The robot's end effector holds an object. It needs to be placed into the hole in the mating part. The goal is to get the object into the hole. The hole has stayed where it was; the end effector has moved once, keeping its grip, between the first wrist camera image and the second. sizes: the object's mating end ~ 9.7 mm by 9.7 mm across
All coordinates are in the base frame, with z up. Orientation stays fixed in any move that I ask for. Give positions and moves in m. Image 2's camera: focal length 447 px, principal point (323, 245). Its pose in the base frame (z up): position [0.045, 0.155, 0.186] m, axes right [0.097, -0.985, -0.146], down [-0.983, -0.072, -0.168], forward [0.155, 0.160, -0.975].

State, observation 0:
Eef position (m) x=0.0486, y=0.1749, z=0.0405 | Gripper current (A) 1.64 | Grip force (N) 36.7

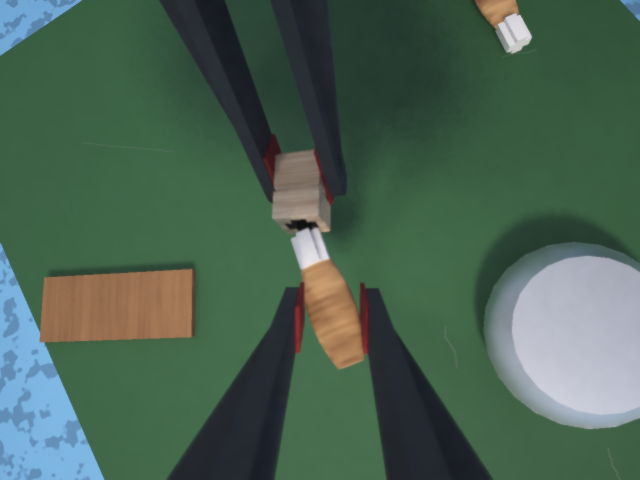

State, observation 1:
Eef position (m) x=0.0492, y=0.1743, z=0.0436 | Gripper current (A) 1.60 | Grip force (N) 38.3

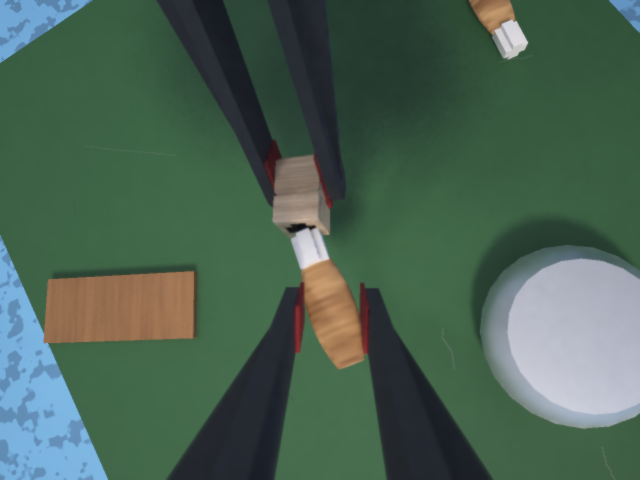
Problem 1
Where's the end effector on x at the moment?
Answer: 0.0492
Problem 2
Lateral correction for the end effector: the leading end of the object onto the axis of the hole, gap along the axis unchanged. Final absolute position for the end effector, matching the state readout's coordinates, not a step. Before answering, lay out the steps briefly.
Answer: Now at x=0.0492, y=0.1743, z=0.0436
Move by x=0.0001, y=0.0011, z=0.0013
x: 0.0492 + 0.0001 = 0.0493
y: 0.1743 + 0.0011 = 0.1754
z: 0.0436 + 0.0013 = 0.0449
Answer: x=0.0493, y=0.1754, z=0.0449
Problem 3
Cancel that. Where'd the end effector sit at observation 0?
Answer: x=0.0486, y=0.1749, z=0.0405
